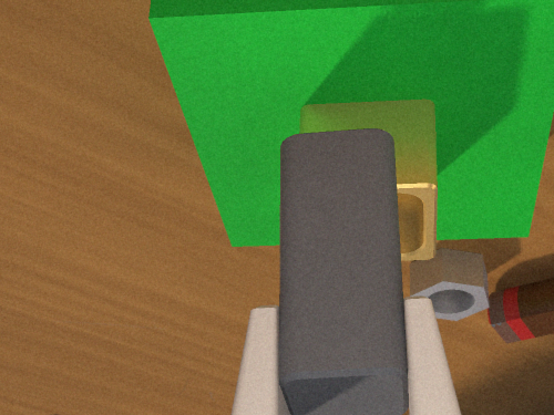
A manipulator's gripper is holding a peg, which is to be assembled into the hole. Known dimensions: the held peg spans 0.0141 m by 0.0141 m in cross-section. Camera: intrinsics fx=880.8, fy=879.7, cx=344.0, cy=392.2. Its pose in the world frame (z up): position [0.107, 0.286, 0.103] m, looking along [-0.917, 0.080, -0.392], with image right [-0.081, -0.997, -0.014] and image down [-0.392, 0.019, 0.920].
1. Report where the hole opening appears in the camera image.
(370, 228)
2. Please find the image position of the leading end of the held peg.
(340, 164)
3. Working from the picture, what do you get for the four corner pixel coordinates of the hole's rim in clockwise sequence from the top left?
(310, 198), (423, 193), (423, 254), (322, 258)
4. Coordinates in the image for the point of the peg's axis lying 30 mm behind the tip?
(345, 376)
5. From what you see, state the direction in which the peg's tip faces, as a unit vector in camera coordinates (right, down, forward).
[-0.02, -0.92, 0.40]
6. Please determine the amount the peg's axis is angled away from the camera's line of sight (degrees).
52 degrees
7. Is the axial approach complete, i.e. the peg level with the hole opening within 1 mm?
Yes
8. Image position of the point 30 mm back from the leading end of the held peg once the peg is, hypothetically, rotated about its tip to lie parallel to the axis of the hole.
(335, 377)
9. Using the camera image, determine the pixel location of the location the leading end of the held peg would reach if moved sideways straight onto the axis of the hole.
(370, 230)
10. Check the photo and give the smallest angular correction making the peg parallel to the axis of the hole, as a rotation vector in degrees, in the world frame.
[-2, 0, 0]
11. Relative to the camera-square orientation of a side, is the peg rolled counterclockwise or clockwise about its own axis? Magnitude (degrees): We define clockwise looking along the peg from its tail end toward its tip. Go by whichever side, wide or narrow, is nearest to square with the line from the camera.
Counterclockwise, 4 degrees
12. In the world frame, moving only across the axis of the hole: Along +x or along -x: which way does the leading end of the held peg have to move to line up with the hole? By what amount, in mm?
-x, 15.3 mm
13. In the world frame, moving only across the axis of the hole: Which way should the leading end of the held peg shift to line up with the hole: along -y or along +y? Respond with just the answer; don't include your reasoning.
-y
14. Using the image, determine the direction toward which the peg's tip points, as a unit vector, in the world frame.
[0.00, 0.04, -1.00]
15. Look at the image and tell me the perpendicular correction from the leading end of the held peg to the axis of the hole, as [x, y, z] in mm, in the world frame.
[-15.3, -3.0, 0.0]
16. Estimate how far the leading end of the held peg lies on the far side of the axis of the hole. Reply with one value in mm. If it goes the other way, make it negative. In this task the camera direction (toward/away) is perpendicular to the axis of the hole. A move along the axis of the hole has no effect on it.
-15.1
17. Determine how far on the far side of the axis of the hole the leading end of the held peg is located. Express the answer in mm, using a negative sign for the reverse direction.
-15.1
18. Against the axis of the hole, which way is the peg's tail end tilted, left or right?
Right
